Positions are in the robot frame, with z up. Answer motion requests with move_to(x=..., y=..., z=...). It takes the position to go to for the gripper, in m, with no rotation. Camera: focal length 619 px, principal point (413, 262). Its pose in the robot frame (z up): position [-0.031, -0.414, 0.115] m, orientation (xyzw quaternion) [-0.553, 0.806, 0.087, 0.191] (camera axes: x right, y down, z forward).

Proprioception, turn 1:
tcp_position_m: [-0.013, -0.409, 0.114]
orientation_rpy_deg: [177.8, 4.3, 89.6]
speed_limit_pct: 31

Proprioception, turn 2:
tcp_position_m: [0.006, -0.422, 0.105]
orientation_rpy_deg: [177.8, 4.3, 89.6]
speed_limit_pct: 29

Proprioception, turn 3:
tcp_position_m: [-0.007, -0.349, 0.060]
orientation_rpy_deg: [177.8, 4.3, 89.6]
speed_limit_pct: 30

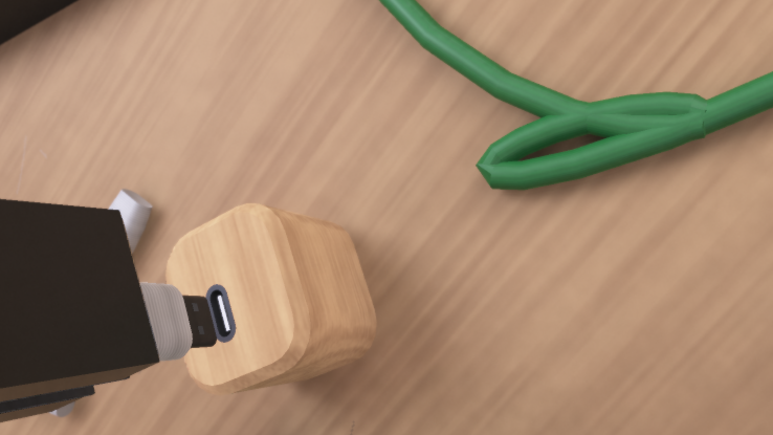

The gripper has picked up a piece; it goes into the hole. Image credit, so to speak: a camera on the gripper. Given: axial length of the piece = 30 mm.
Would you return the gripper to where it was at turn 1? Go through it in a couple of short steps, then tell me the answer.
Now at [-0.007, -0.349, 0.060]
Move by [-0.006, -0.060, 0.054]
x: -0.007 - 0.006 = -0.013
y: -0.349 - 0.060 = -0.409
z: 0.060 + 0.054 = 0.114
=> move_to(x=-0.013, y=-0.409, z=0.114)

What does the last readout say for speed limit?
30%

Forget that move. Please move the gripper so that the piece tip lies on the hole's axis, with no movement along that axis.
move_to(x=-0.003, y=-0.342, z=0.060)
